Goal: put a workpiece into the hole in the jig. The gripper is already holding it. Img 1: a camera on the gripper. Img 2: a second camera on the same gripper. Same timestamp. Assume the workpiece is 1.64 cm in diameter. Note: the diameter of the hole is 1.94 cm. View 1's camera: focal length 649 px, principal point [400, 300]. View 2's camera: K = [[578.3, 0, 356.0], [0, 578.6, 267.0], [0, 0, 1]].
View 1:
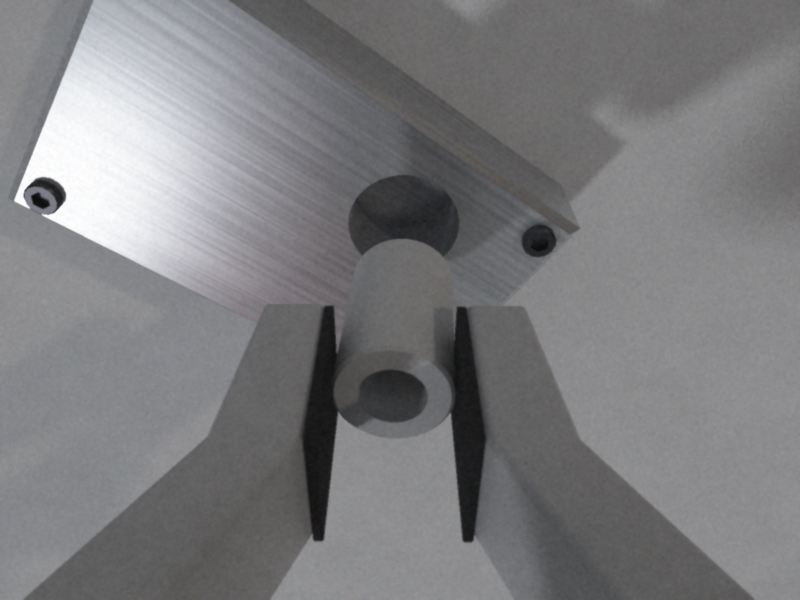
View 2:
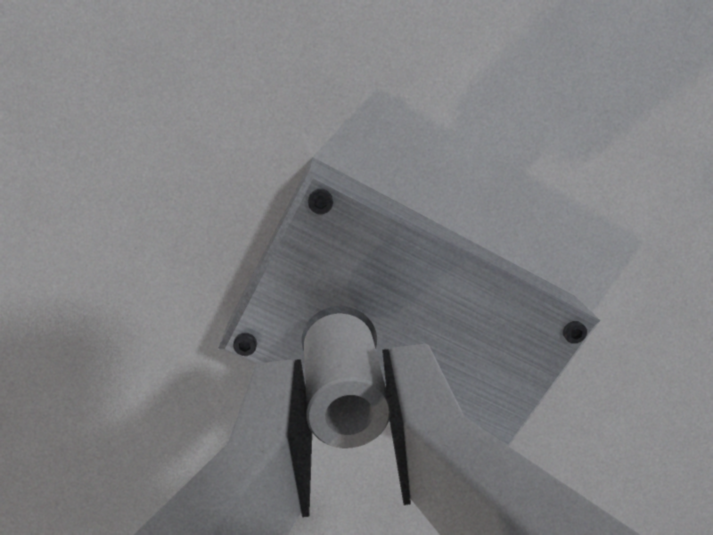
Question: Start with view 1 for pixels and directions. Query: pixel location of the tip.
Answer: [403, 282]
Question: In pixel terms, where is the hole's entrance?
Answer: [403, 225]
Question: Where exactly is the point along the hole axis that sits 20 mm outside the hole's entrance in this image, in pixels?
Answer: [404, 292]
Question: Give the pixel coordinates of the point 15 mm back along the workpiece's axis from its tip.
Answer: [398, 337]
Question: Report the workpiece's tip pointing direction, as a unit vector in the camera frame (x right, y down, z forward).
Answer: [0.05, -0.56, 0.83]
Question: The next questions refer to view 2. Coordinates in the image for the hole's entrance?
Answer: [339, 340]
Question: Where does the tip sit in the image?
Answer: [338, 344]
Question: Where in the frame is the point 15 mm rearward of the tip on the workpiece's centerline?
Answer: [343, 379]
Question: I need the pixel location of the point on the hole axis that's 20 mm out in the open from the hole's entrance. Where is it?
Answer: [341, 381]
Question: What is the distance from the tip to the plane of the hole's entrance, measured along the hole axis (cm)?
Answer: 1.09
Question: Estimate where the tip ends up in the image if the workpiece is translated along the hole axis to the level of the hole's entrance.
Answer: [337, 325]
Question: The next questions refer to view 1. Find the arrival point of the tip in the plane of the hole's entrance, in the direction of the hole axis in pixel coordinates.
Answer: [402, 247]
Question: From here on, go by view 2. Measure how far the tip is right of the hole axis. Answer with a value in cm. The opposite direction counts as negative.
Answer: -0.03
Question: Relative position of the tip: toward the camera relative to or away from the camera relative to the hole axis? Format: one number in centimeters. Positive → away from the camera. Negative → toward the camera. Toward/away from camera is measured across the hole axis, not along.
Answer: -0.45
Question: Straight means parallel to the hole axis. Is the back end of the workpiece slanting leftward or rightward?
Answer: It slants rightward.
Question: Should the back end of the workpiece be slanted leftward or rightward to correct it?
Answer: It should be slanted leftward.
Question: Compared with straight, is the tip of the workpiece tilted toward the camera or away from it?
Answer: The tip is tilted 2° toward the camera.
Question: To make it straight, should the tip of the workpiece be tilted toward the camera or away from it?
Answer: The tip should be tilted 2° away from the camera.
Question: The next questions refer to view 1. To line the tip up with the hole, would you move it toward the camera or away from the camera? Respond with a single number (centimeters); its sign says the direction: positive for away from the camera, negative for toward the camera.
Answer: -0.45
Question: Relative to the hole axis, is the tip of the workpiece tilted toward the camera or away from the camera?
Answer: Away
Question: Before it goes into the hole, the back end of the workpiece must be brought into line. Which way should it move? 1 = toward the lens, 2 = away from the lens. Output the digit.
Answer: 2
